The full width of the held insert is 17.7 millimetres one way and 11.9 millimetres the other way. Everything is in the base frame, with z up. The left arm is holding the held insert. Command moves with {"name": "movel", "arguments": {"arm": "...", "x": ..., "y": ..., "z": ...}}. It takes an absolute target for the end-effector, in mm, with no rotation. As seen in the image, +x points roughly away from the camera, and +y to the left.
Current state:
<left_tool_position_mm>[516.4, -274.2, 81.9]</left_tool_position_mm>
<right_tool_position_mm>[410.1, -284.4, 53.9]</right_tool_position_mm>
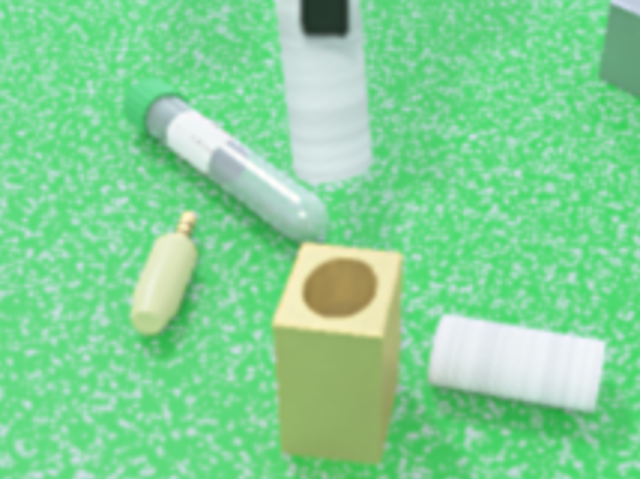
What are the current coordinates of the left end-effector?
[516.4, -274.2, 81.9]
